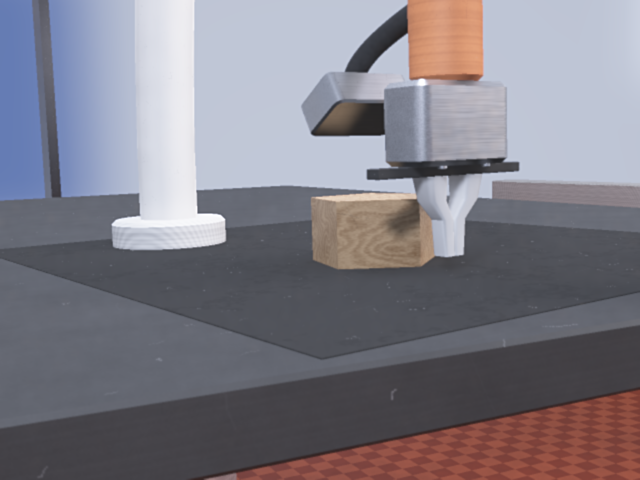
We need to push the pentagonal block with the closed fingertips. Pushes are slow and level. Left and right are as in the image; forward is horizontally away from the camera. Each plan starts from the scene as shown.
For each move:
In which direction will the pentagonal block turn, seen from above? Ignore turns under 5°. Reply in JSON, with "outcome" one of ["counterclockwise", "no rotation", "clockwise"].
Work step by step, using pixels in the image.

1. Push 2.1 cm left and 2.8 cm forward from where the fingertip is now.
Center of mass: (374, 228)
Path: (448, 254) to (407, 250)
The line of the push goes through the center of mass.
That leaves almost no lever to turn it.
Answer: {"outcome": "no rotation"}

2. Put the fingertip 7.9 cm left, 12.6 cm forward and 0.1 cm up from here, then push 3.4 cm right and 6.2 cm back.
Center of mass: (374, 228)
Path: (312, 234) to (363, 242)
Looking along the push, its line passes 0.1 cm right of the center of mass.
That leaves almost no lever to turn it.
Answer: {"outcome": "no rotation"}

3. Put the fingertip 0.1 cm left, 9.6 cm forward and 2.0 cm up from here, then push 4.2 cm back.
Center of mass: (374, 228)
Path: (425, 208) to (434, 213)
Looking along the push, its line passes 3.8 cm left of the center of mass.
Pushing on the left turns it clockwise.
Answer: {"outcome": "clockwise"}

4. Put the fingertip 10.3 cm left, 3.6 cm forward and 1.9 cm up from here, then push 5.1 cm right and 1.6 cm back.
Center of mass: (374, 228)
Path: (270, 222) to (354, 222)
Looking along the push, its line passes 3.6 cm right of the center of mass.
Pushing on the right turns it counterclockwise.
Answer: {"outcome": "counterclockwise"}

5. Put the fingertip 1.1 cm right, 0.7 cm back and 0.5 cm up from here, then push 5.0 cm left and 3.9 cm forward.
Center of mass: (374, 228)
Path: (470, 247) to (377, 242)
Looking along the push, its line passes 1.7 cm left of the center of mass.
Pushing on the left turns it clockwise.
Answer: {"outcome": "clockwise"}

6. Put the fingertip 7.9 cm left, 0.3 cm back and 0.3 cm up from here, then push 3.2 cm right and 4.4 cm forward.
Center of mass: (374, 228)
Path: (310, 255) to (362, 244)
The line of the push goes through the center of mass.
That leaves almost no lever to turn it.
Answer: {"outcome": "no rotation"}
